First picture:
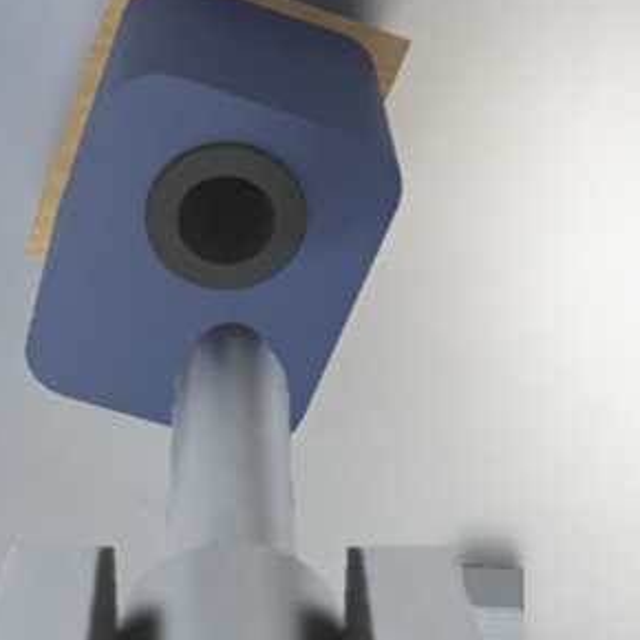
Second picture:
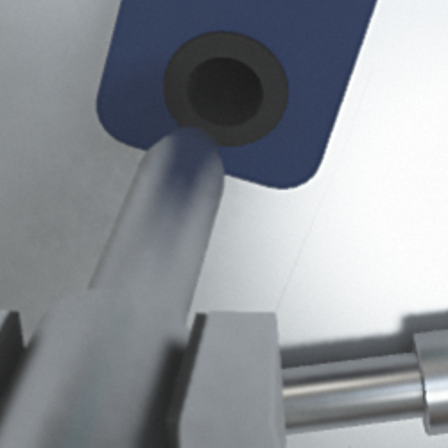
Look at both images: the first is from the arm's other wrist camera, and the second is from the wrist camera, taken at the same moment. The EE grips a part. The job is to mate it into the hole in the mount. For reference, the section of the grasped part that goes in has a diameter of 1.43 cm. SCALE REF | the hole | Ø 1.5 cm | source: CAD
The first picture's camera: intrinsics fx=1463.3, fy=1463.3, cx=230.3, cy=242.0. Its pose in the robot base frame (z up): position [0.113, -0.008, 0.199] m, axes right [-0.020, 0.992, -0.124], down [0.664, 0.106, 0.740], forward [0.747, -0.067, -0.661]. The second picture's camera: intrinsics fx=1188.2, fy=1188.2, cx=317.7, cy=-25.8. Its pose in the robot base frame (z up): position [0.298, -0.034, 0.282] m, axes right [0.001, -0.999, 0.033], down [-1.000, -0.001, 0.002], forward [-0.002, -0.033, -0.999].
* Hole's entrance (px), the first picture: (226, 220)
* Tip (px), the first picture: (231, 353)
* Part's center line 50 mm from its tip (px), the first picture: (230, 609)
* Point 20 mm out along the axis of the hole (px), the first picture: (225, 286)
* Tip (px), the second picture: (190, 151)
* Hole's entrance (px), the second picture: (224, 92)
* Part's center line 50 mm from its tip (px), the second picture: (122, 346)
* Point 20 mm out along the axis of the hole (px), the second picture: (207, 142)
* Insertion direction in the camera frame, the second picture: [0.08, -0.36, 0.93]
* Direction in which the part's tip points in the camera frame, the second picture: [0.08, -0.36, 0.93]
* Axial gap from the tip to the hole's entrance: 30.6 mm
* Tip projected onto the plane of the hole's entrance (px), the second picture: (219, 72)
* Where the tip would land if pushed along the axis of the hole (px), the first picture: (231, 245)

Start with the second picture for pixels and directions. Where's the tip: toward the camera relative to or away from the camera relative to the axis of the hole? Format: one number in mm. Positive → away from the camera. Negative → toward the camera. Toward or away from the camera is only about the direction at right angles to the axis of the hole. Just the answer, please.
-3.7

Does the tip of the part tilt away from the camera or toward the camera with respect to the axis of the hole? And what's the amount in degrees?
0°
